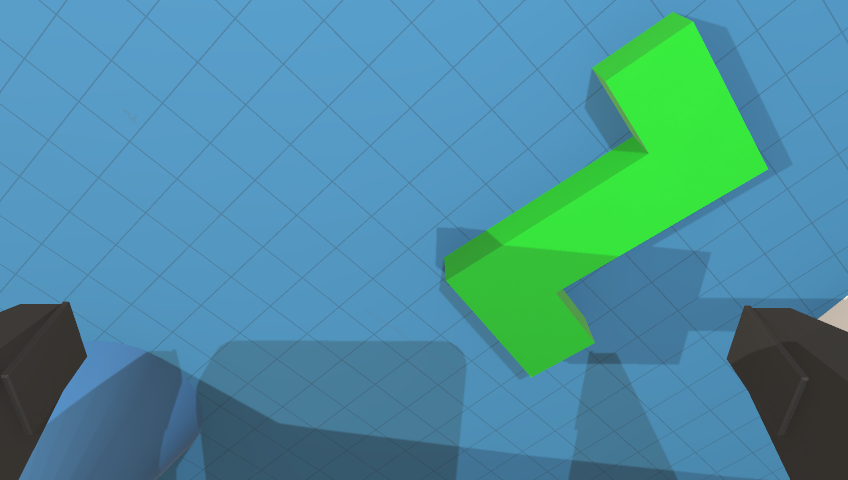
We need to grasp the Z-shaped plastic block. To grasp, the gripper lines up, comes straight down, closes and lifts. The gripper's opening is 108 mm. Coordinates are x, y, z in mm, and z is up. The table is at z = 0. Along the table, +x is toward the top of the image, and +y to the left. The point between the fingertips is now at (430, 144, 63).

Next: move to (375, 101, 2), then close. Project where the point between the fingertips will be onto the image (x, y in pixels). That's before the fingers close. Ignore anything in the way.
(558, 350)

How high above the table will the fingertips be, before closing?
2 mm

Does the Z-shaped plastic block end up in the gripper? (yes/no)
no

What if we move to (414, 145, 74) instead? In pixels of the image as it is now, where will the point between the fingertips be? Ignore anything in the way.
(407, 456)

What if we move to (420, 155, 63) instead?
(351, 376)

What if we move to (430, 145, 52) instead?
(405, 294)

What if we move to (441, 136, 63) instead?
(459, 277)
